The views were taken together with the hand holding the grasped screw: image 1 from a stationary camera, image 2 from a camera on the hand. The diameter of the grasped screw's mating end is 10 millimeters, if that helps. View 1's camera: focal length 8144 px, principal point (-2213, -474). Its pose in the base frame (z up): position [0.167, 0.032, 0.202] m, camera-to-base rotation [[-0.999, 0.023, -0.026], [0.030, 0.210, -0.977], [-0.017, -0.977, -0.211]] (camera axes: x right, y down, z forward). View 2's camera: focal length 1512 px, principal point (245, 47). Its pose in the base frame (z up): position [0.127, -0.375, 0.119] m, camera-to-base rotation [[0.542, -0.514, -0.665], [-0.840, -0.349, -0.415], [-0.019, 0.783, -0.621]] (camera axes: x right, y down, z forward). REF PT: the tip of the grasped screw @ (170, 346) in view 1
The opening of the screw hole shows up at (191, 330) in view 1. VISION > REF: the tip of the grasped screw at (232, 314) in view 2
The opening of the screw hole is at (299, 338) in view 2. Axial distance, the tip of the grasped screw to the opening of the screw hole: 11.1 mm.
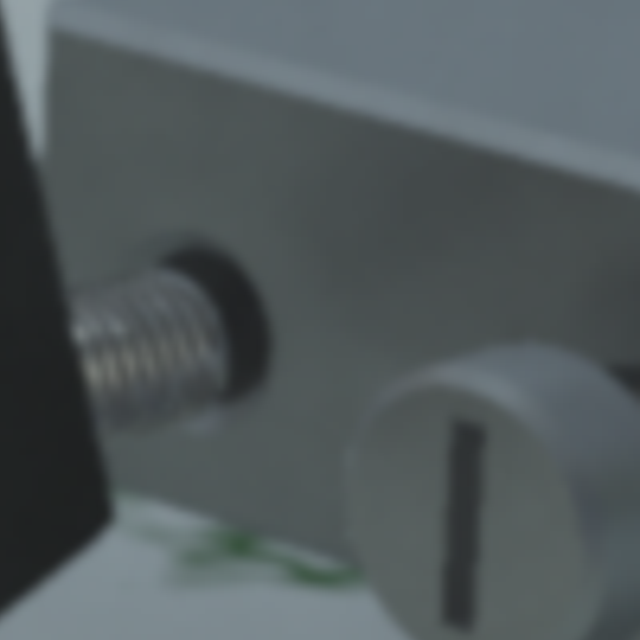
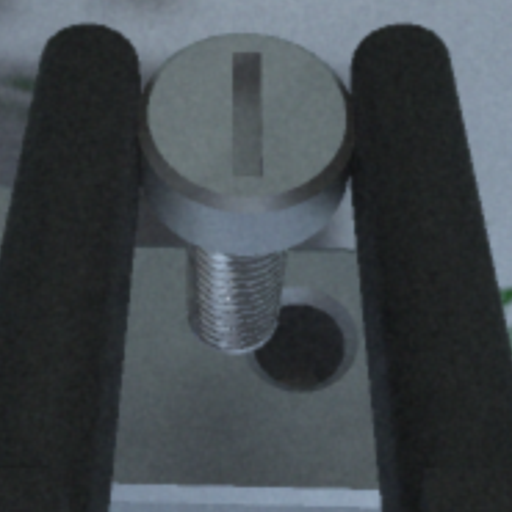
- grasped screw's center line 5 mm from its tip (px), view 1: (114, 359)
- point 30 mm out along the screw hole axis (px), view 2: (312, 194)
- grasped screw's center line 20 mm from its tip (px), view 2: (239, 216)
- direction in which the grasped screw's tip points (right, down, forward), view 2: [-0.04, 0.61, 0.79]
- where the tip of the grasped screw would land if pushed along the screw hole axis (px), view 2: (231, 362)
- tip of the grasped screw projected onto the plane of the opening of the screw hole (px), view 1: (288, 313)
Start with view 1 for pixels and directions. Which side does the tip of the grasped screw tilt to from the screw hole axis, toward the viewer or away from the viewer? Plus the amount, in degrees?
toward, 1°
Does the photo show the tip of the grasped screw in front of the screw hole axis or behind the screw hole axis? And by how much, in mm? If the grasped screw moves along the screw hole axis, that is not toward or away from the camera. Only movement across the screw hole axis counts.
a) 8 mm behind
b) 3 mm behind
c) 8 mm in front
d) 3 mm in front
c
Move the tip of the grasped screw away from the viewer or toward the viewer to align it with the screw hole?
away
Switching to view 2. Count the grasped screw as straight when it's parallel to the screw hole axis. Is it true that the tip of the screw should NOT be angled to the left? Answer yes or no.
yes
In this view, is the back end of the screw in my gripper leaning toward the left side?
No
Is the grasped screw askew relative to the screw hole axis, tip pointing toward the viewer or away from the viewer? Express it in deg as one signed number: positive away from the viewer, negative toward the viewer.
1
